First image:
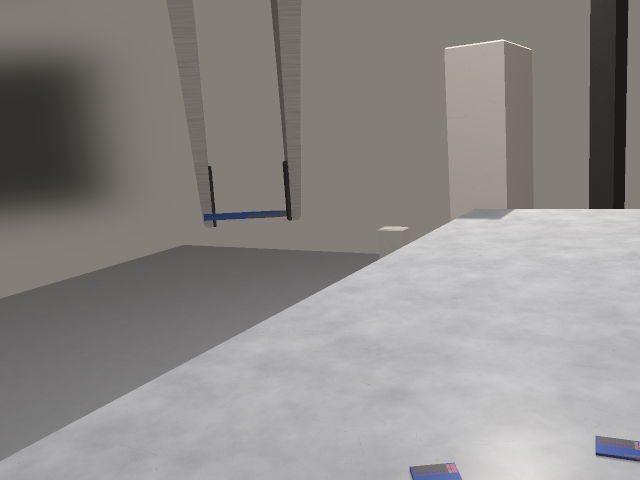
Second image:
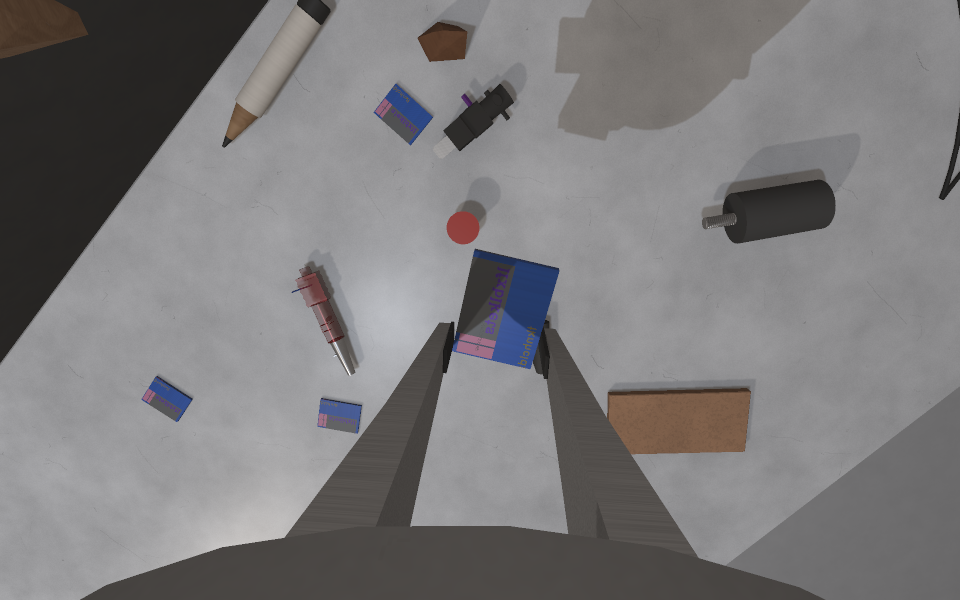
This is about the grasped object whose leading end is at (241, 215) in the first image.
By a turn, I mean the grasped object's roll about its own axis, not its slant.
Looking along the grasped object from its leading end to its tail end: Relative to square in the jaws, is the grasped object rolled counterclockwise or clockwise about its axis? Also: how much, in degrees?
2 degrees clockwise
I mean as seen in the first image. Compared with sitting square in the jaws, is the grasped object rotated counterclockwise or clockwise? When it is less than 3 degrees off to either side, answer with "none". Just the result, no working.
none
